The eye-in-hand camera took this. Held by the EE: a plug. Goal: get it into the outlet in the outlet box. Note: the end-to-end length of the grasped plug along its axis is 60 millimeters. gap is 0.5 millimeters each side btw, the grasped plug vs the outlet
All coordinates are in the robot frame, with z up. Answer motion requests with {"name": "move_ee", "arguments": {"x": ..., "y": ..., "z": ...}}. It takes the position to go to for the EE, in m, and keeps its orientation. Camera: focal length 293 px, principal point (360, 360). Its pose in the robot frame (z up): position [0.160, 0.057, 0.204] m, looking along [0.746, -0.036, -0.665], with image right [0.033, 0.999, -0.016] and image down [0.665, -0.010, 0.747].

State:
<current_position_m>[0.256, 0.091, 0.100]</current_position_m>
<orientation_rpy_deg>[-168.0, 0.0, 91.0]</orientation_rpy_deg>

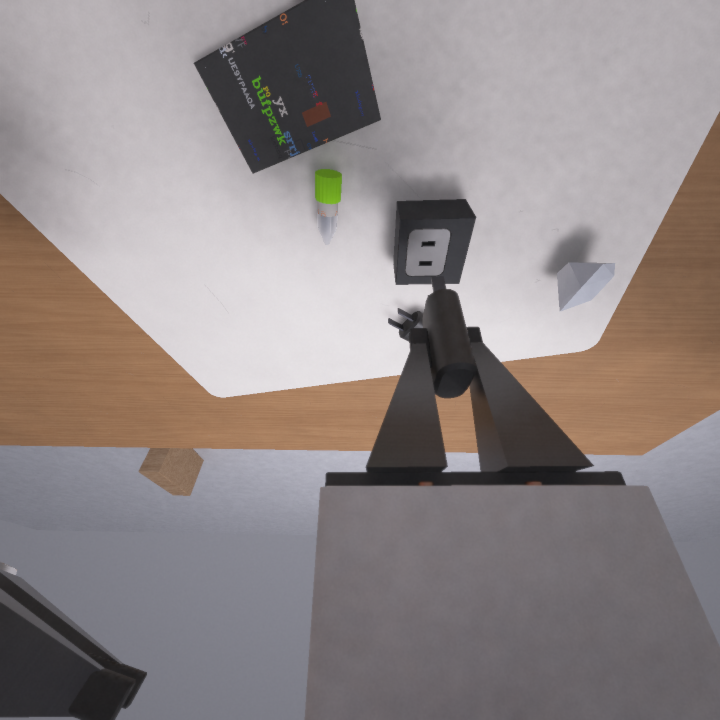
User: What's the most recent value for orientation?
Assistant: [-168.0, 0.0, 91.0]
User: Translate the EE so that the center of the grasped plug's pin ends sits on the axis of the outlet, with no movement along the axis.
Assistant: {"name": "move_ee", "arguments": {"x": 0.256, "y": 0.091, "z": 0.100}}
